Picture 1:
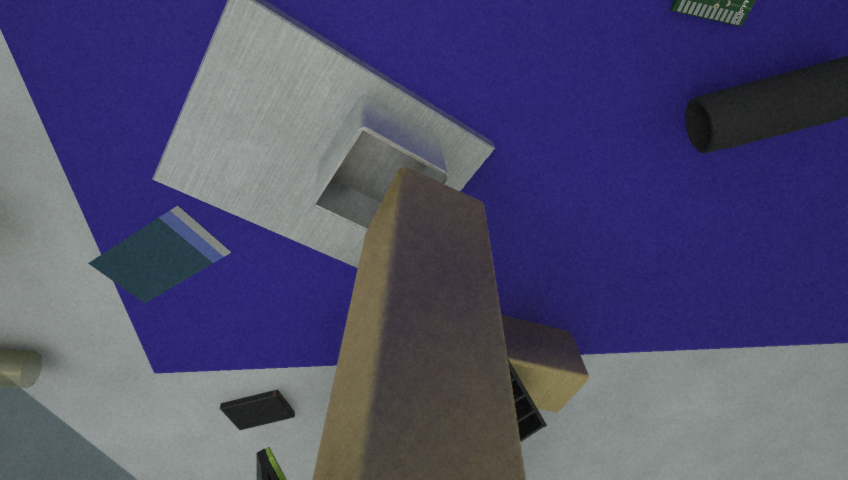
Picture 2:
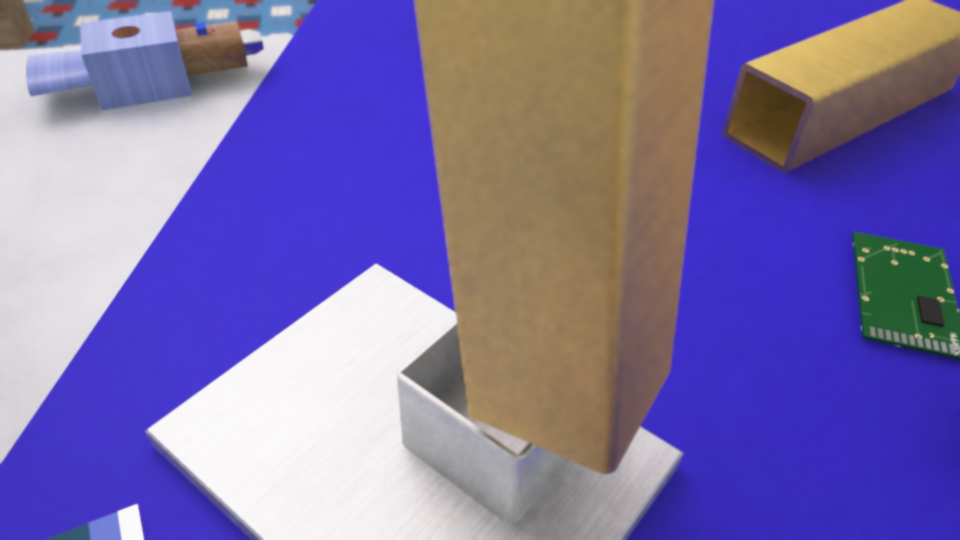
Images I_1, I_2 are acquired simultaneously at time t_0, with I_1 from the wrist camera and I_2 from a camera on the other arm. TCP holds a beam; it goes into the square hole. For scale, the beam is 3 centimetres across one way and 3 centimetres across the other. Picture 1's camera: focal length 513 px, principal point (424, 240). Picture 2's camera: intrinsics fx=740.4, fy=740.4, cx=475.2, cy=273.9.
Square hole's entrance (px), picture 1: (380, 190)
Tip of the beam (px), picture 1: (423, 221)
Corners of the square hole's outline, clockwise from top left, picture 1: (362, 130), (446, 176), (395, 241), (315, 204)
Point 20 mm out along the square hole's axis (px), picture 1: (381, 227)
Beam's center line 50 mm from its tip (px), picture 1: (418, 329)
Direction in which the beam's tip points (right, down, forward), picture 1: [0.02, -0.56, 0.83]
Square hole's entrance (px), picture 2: (503, 365)
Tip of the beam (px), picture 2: (571, 389)
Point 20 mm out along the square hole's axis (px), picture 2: (508, 297)
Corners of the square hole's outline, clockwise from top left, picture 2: (399, 372), (491, 292), (604, 359), (518, 454)
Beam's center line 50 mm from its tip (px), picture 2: (570, 163)
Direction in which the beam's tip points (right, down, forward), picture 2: [0.08, 0.78, 0.62]
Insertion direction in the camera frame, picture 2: [-0.02, 0.73, 0.69]
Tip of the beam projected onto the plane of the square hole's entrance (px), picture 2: (568, 406)
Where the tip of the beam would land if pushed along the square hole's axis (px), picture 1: (422, 211)
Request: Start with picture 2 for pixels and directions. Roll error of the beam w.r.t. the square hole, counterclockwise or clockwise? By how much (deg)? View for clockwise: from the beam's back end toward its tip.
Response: Counterclockwise, 8°
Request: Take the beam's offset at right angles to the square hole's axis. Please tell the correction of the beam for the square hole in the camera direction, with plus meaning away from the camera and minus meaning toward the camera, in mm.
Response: +8 mm
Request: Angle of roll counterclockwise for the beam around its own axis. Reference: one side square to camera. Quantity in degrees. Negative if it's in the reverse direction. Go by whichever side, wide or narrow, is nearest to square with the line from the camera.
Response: -26
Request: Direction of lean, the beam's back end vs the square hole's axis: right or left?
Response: Left
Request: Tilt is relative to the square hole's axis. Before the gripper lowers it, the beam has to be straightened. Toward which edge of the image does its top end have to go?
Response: Right
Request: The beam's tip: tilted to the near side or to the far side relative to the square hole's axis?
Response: Near side
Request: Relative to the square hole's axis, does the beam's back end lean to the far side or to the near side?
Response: Far side
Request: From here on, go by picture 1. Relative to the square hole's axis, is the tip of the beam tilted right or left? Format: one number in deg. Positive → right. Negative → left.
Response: +6
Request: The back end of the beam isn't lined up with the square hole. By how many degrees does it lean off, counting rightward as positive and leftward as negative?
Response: -6°
